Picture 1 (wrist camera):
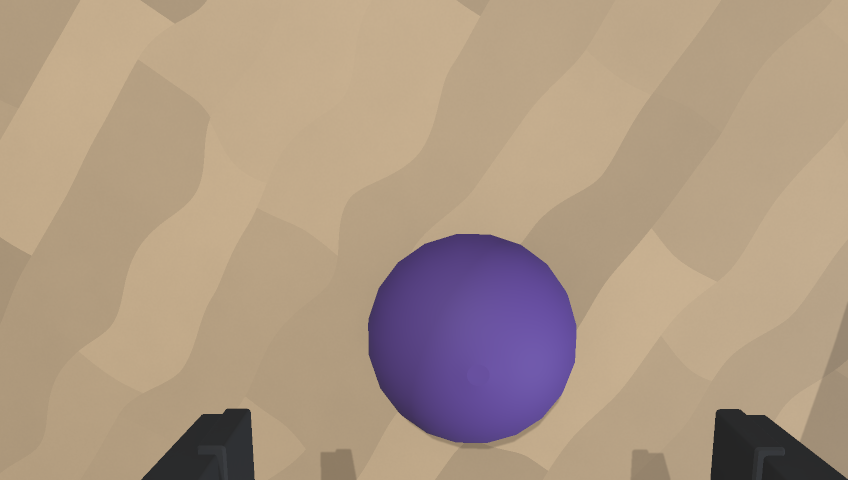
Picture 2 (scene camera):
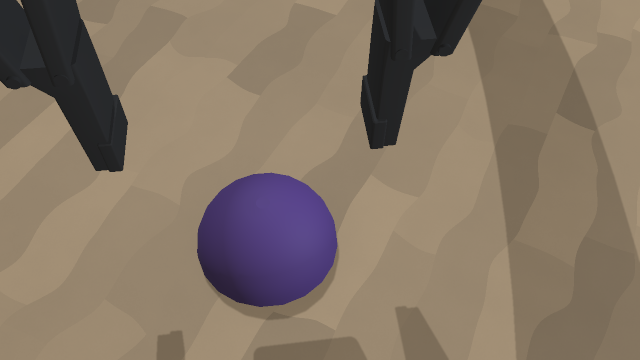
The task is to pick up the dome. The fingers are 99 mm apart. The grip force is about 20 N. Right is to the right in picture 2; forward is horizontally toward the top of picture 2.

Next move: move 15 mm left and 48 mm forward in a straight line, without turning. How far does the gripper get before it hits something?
All the way
